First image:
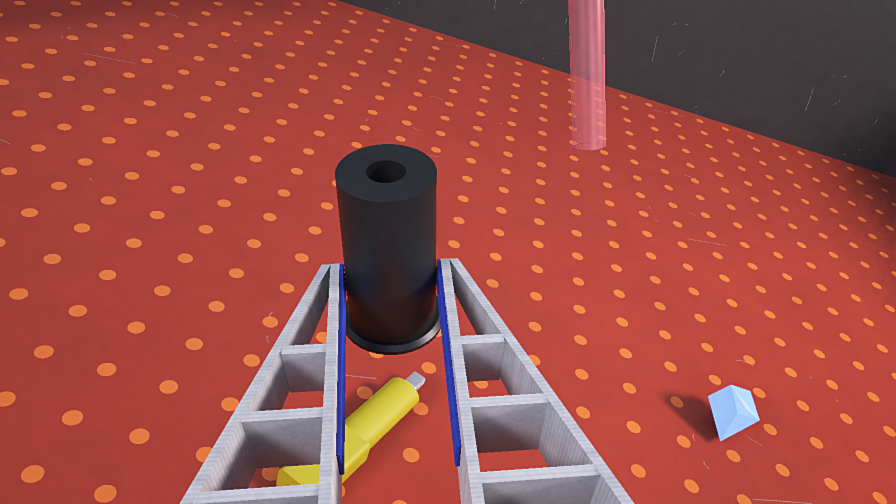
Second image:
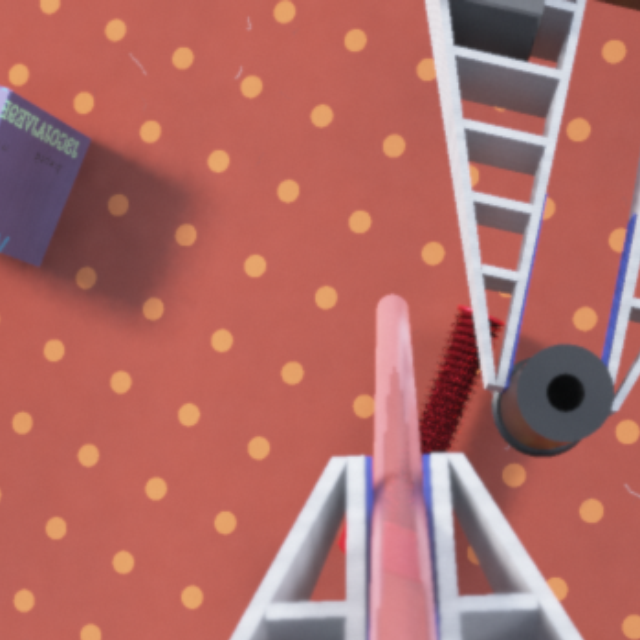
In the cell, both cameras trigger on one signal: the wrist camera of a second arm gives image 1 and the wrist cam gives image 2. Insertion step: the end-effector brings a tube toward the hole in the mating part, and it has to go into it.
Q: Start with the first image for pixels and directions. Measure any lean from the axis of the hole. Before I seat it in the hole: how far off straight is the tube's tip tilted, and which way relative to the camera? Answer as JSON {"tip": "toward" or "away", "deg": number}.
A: {"tip": "toward", "deg": 18.9}
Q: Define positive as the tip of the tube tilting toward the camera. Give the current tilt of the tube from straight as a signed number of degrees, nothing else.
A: 18.9
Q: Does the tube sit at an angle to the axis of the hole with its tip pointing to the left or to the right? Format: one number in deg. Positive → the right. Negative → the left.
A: +7.4
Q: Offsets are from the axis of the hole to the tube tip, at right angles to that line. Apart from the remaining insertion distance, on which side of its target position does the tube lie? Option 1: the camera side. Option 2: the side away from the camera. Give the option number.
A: 1
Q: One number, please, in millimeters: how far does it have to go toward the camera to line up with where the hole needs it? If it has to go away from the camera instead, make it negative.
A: -1 mm
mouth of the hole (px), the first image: (386, 171)
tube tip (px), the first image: (589, 146)
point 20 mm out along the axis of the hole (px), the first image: (380, 52)
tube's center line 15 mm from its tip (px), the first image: (586, 41)
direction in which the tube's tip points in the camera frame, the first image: [0.09, 0.93, 0.37]
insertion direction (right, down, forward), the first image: [-0.02, 0.76, 0.65]
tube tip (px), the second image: (392, 309)
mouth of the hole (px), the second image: (565, 392)
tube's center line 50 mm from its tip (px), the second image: (395, 397)
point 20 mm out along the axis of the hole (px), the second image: (583, 381)
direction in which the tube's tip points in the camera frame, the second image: [-0.07, -0.32, 0.95]
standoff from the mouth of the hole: 7 mm
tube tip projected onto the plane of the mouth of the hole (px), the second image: (392, 316)
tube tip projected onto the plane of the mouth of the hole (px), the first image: (582, 187)
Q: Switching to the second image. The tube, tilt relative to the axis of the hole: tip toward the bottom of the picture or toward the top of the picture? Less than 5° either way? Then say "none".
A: up
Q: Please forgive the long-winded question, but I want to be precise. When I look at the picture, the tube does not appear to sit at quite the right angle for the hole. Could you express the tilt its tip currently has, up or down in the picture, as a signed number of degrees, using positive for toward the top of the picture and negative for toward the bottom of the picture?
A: +20.2°
